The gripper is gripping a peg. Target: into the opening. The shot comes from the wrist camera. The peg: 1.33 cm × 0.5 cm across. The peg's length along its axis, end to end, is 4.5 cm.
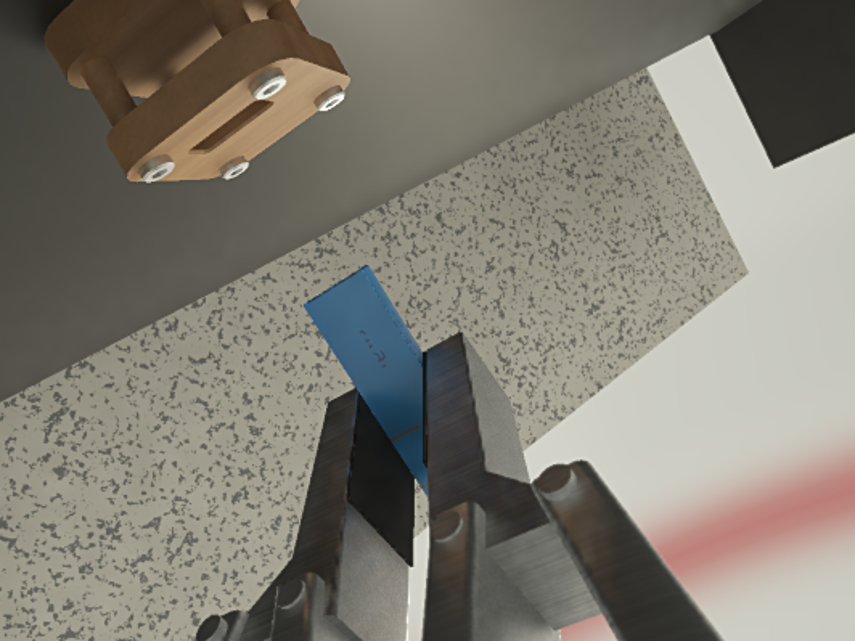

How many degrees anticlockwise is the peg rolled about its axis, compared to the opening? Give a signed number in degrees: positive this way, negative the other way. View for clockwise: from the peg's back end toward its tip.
-1

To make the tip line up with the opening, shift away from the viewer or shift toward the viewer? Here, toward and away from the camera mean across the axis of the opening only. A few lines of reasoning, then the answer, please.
Tip at [334, 284], opening at [231, 128]
Gap along the axis ≈ 30.7 mm
Pushed straight in, it lands at [245, 131]
Its miss has a component of 10.2 px away from the viewer
Scale that way ≈ 1.66 px/mm
Offset = 10.2 / 1.66 = 6.1 mm
Final answer: toward

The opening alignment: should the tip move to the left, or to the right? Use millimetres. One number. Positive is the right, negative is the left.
-1.9

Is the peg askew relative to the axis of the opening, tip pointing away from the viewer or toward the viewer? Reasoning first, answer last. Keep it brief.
Tip at [334, 284]
30 mm back along its center line: [421, 420]
If it were straight, that would be at [417, 425]
The difference has a component of 1.7 px away from the viewer
At about 0.94 px/mm, that's 1.7 / 0.94 = 1.8 mm
Its back end leans asin(1.8 / 30) = 3° that way, so its tip points toward the viewer
Final answer: toward

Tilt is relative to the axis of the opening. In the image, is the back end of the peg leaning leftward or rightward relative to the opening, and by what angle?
Rightward, 2°

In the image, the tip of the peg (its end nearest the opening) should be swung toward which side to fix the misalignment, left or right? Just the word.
right

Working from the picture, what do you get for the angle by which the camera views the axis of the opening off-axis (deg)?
74

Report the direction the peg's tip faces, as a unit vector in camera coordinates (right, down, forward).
[-0.53, -0.83, -0.19]

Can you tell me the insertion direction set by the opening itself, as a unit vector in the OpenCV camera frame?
[-0.50, -0.86, -0.13]
